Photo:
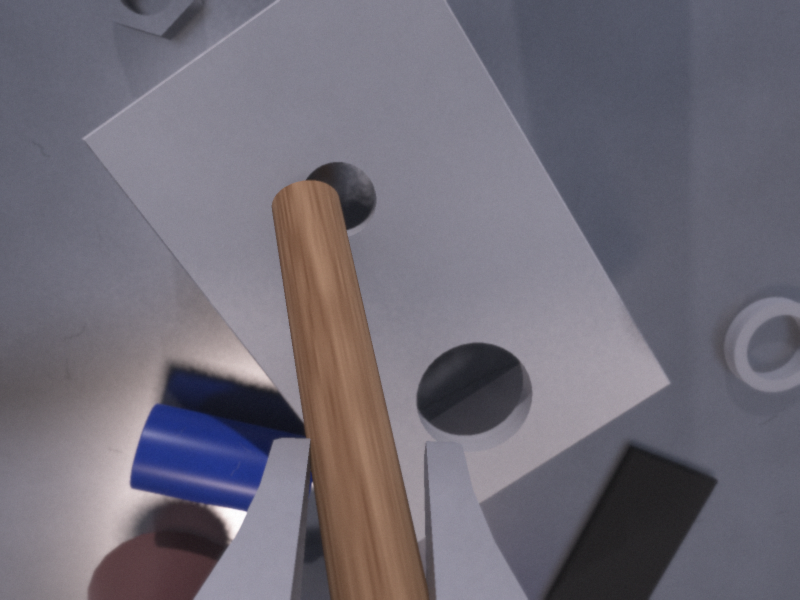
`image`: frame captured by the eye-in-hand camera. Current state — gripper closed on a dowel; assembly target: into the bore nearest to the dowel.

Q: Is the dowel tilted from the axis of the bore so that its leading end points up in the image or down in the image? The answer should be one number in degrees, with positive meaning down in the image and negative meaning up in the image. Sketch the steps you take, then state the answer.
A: Leading end at (306, 205)
50 mm back along its center line: (362, 504)
If it were straight, that would be at (281, 274)
The difference has a component of 272.1 px down in the image
At about 8.7 px/mm, that's 272.1 / 8.7 = 31.3 mm
Its rear end leans asin(31.3 / 50) = 39° that way, so its leading end points up in the image
Final answer: -39

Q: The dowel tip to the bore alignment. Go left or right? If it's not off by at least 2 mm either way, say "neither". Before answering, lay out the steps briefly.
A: Leading end at (306, 205), bore at (338, 200)
Gap along the axis ≈ 4.2 mm
Pushed straight in, it lands at (307, 201)
Its miss has a component of 31.5 px left
Scale that way ≈ 6.02 px/mm
Offset = 31.5 / 6.02 = 5.2 mm
Final answer: Right

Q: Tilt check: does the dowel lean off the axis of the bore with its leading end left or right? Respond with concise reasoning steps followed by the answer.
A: Leading end at (306, 205)
50 mm back along its center line: (362, 504)
If it were straight, that would be at (281, 274)
The difference has a component of 69.8 px right
At about 9.43 px/mm, that's 69.8 / 9.43 = 7.4 mm
Its rear end leans asin(7.4 / 50) = 9° that way, so its leading end points left
Final answer: Left

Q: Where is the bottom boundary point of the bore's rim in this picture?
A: (339, 237)

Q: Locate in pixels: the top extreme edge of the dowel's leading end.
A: (308, 180)

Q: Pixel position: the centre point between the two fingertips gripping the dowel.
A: (368, 447)

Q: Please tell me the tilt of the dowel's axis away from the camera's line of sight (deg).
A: 47°
